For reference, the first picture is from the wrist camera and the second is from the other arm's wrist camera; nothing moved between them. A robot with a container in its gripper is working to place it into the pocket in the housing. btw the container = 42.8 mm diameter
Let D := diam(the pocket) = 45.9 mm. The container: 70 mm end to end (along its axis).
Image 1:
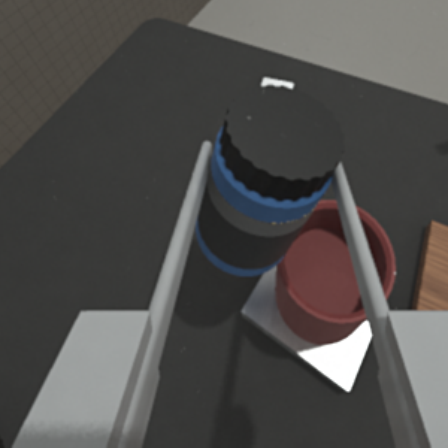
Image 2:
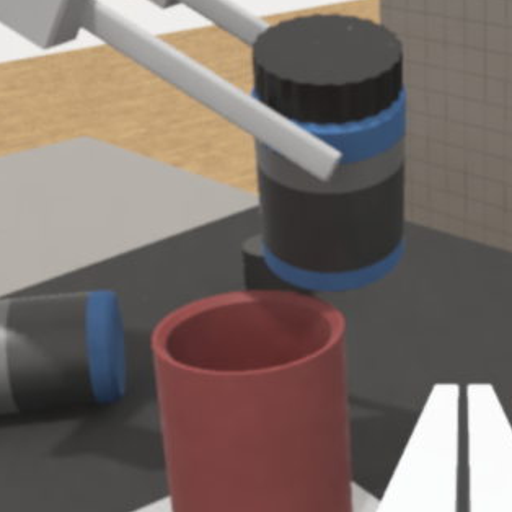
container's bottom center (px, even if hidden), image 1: (243, 228)
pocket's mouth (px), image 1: (335, 255)
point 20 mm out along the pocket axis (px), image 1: (341, 239)
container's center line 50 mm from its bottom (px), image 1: (271, 162)
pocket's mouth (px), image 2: (249, 328)
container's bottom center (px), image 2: (333, 250)
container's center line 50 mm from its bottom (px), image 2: (329, 111)
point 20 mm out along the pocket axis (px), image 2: (243, 262)
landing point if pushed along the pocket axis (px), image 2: (334, 274)
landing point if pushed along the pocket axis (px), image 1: (244, 235)

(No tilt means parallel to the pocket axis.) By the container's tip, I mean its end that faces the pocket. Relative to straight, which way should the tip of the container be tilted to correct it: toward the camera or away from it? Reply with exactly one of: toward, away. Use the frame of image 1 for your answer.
away

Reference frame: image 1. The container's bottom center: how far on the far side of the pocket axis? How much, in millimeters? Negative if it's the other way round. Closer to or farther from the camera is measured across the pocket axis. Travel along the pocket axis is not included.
+2.8

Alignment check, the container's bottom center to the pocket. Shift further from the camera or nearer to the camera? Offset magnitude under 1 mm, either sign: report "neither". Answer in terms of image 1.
nearer

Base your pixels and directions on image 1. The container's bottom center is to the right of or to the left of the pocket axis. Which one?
left

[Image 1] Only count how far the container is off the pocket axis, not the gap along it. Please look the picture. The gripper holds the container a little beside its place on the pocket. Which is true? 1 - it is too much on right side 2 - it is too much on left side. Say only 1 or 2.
2

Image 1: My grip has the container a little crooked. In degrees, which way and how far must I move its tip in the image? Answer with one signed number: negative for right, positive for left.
-13°
